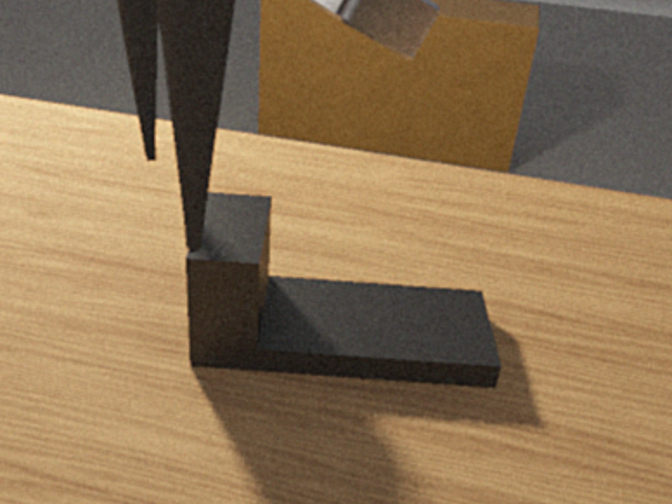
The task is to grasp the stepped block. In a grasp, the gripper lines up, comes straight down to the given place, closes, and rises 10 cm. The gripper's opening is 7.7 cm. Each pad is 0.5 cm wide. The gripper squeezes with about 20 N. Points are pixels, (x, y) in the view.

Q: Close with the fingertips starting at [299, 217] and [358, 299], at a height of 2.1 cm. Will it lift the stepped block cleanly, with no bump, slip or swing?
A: No.
